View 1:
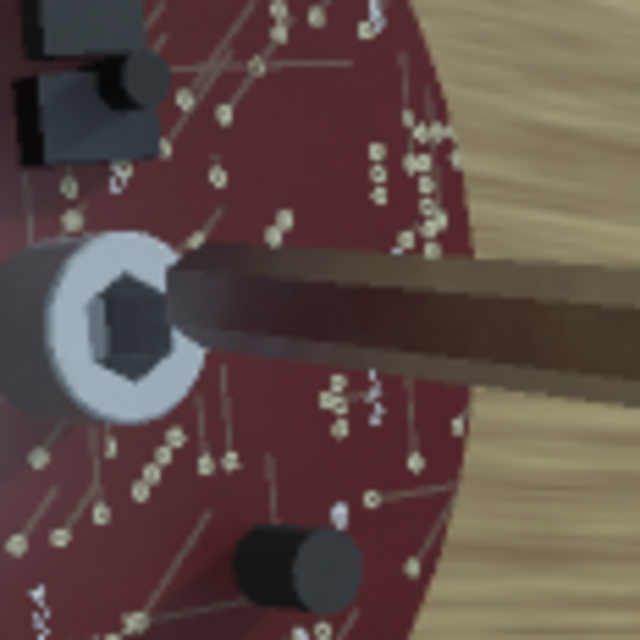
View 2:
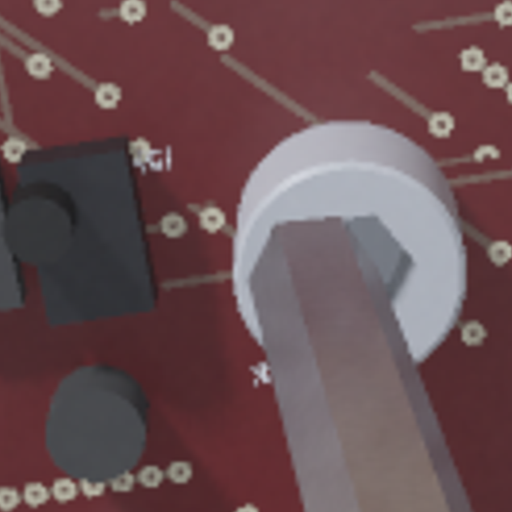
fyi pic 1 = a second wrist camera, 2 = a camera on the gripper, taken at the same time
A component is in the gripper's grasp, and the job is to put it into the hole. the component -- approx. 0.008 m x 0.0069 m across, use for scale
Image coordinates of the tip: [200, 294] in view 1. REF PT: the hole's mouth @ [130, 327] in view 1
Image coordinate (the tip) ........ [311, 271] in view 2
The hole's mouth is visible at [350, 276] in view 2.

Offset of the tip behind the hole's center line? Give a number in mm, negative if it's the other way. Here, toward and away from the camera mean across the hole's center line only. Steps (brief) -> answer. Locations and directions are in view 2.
View 2: tip at [311, 271], hole at [350, 276]
View 1: tip at [200, 294], hole at [130, 327]
Let g be the gap along the axis, d the offset away from view 2's camera, and s the offset to the right in view 2
s ≈ -2.4 mm
In view 2 it looks -0.4 mm out along the axis: 0.29 g + 0.96 d + 0.02 s = -0.4
In view 1 it looks 5.4 mm out along the axis: 0.53 g - 0.84 d - 0.07 s = 5.4
Solving: g = 6.3 mm, d = -2.3 mm
Answer: -2.3
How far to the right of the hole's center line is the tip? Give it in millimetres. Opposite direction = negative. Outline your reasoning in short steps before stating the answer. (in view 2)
Tip at [311, 271], hole at [350, 276]
Gap along the axis ≈ 6.2 mm
Pushed straight in, it lands at [311, 242]
Its miss has a component of 37.9 px to the left
Scale that way ≈ 15.9 px/mm
Offset = 37.9 / 15.9 = 2.4 mm
Answer: -2.4
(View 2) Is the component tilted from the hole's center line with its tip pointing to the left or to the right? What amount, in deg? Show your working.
Tip at [311, 271]
30 mm back along its center line: [368, 450]
If it were straight, that would be at [313, 439]
The difference has a component of 54.9 px to the right
At about 19.46 px/mm, that's 54.9 / 19.46 = 2.8 mm
Its rear end leans asin(2.8 / 30) = 5° that way, so its tip points to the left
Answer: left, 5°
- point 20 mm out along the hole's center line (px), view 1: [285, 320]
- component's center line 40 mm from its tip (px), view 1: [563, 331]
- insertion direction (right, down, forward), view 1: [-0.55, 0.01, 0.84]
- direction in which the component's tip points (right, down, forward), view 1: [-0.52, -0.08, 0.85]
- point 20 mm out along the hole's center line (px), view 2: [355, 378]
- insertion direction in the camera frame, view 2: [-0.05, -0.34, 0.94]
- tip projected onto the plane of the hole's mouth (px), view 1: [155, 297]
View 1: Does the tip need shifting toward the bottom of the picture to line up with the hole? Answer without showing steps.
yes
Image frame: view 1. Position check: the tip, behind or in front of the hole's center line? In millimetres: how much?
behind, 2.5 mm
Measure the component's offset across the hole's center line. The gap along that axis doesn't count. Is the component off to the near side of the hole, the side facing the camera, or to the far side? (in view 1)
far
